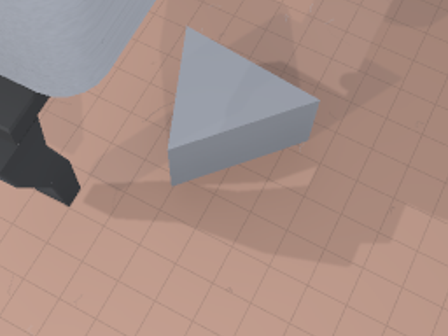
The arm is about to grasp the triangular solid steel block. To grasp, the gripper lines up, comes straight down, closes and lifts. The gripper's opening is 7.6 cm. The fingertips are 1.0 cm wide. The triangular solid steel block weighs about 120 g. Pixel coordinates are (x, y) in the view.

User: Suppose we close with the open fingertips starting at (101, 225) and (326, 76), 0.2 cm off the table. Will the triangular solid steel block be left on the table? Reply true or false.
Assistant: false
